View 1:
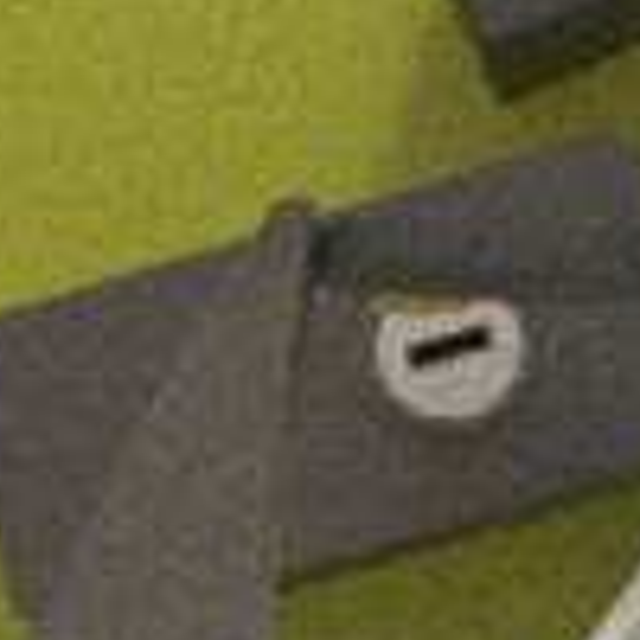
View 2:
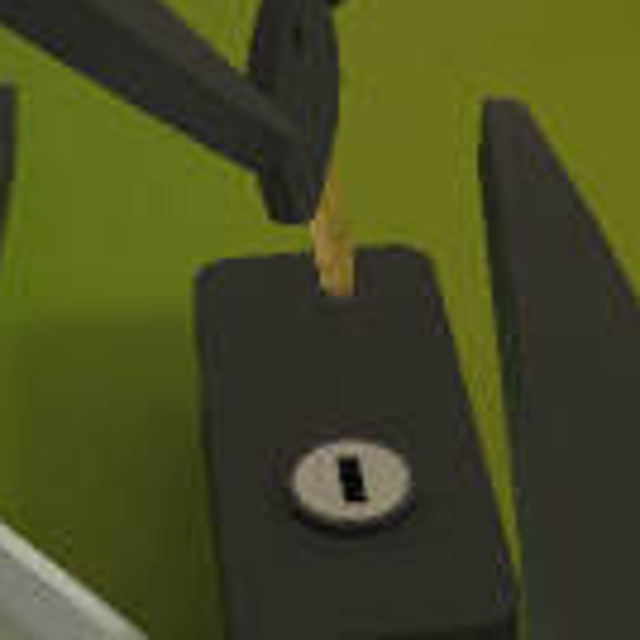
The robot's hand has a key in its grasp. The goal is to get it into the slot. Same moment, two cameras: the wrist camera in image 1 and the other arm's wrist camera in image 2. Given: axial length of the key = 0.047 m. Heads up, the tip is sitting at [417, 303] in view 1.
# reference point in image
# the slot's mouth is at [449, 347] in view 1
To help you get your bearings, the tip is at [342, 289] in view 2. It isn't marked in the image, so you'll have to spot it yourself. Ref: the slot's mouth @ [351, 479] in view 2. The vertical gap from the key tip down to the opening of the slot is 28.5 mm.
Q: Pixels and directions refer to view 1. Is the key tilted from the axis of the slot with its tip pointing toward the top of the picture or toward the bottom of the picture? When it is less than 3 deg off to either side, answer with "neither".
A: Up

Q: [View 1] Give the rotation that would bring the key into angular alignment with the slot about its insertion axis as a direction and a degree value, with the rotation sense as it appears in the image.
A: anticlockwise 18 deg

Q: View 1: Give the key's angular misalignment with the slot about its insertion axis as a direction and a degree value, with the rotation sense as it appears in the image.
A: clockwise 18 deg

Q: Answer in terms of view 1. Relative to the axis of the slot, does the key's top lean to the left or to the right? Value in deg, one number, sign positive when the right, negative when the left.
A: 15

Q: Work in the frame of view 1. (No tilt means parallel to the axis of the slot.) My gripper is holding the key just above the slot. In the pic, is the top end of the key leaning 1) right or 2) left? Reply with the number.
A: 1

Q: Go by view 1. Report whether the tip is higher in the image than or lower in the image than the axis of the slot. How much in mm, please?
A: 0.7 mm lower
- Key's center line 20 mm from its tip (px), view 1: [458, 281]
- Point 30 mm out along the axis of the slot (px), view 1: [423, 292]
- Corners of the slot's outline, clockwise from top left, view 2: [335, 457], [358, 455], [367, 503], [344, 505]
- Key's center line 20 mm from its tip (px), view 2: [315, 177]
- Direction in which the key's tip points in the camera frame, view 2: [0.17, 0.73, 0.66]
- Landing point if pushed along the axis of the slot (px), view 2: [346, 475]
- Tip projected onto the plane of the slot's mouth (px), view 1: [443, 354]

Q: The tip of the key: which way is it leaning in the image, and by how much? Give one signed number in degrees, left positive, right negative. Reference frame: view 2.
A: -8°

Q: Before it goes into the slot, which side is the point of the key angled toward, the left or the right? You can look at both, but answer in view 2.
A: It's angled toward the right.

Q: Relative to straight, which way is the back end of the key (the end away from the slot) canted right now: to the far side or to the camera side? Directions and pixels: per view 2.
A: Camera side

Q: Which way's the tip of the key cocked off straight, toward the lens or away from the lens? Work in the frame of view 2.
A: Away
